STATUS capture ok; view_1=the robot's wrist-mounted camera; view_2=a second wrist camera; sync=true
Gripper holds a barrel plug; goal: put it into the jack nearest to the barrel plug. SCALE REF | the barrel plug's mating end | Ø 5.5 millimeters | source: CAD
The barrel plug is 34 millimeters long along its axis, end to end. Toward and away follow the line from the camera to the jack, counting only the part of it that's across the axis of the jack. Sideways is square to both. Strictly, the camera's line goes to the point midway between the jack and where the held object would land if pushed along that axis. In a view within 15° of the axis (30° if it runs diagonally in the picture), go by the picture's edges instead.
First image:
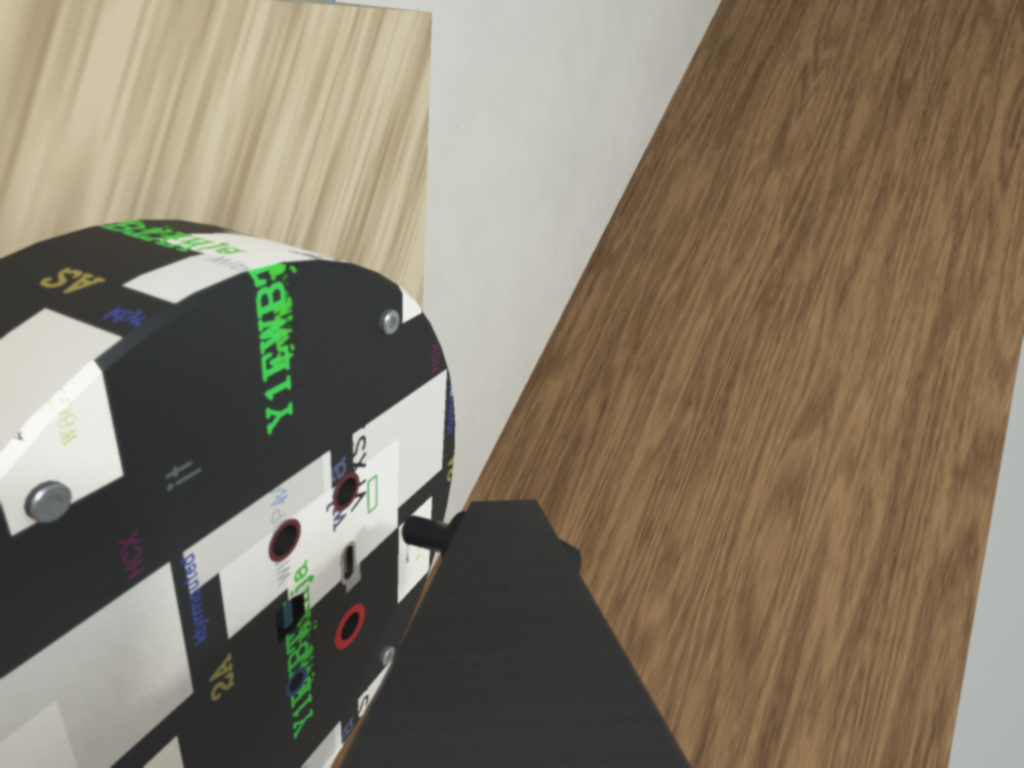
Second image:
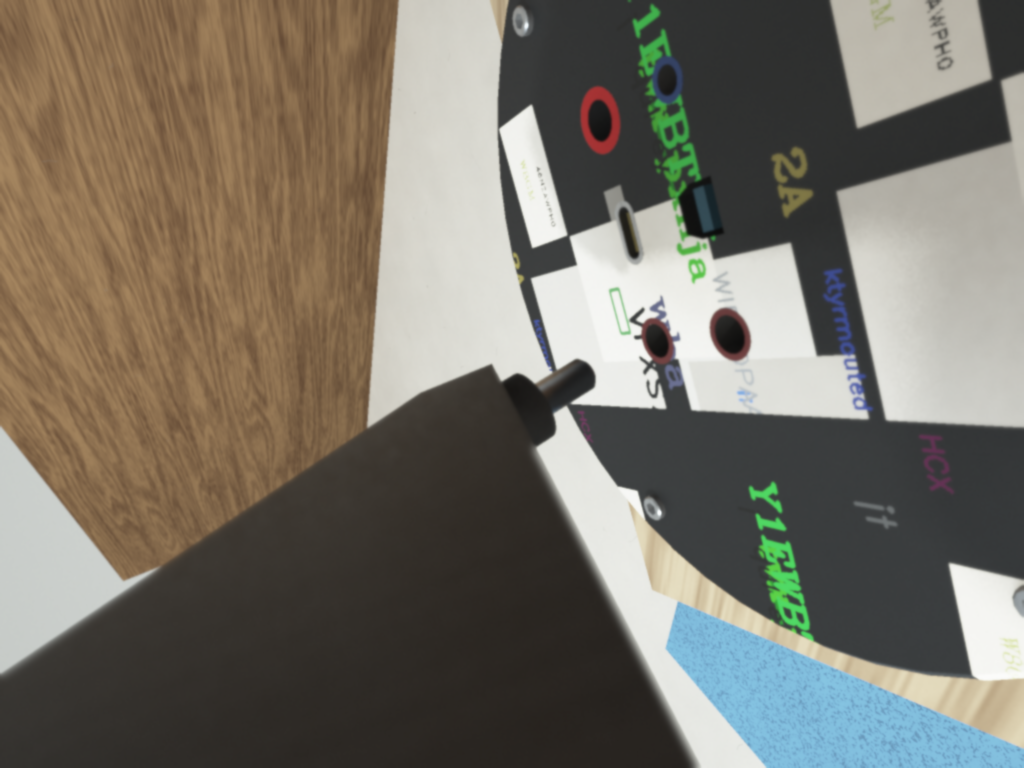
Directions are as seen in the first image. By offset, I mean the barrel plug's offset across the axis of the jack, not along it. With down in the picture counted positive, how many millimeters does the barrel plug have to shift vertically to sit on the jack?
-2.0 mm
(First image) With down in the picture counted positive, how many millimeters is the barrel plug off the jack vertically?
2.0 mm
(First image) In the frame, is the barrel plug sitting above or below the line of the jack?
Below
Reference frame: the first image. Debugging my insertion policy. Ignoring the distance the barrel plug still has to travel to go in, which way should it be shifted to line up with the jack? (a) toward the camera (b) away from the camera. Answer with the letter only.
b
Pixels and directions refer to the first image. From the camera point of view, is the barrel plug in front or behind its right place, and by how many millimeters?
In front, 2.3 mm
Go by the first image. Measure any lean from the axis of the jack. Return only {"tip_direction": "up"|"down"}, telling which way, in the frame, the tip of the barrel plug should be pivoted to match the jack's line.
{"tip_direction": "up"}
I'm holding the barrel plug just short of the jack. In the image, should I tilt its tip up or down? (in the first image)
Up
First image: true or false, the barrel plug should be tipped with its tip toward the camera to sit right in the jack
true
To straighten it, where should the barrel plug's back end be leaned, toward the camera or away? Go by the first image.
It should be leaned away from the camera.
